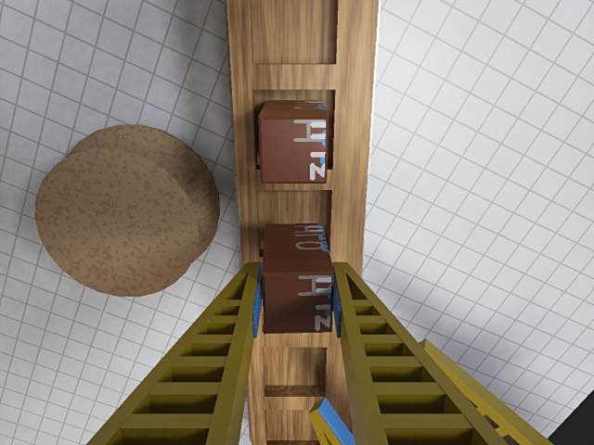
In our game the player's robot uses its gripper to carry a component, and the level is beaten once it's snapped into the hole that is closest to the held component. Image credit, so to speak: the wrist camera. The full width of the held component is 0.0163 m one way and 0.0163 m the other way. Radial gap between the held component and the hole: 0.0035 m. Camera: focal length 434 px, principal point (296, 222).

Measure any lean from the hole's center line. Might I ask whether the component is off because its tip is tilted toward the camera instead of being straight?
No

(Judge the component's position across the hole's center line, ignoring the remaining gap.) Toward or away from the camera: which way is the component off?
Away from the camera

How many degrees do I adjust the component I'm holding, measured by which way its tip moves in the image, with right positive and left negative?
2°

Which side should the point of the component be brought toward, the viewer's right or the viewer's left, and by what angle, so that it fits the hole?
The viewer's right, 2°

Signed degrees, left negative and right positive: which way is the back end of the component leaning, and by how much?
+2°
